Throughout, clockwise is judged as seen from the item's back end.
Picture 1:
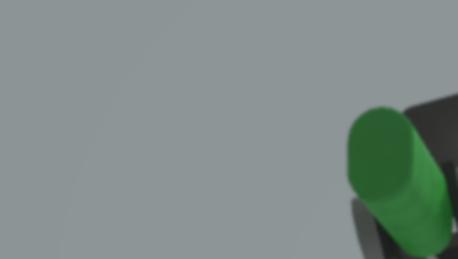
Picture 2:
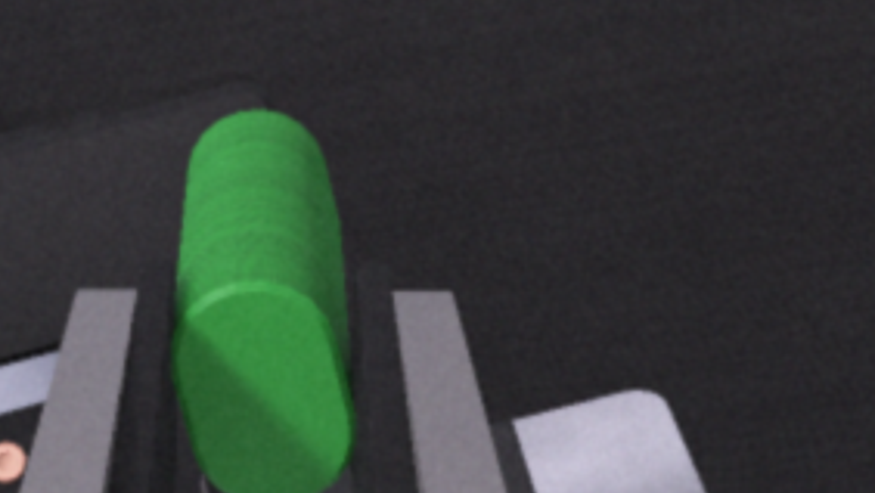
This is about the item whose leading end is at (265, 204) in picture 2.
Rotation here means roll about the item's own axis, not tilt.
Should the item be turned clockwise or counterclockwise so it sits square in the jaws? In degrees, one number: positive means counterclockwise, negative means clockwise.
-14
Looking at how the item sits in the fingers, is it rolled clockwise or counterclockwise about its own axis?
counterclockwise
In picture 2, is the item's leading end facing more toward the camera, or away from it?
away
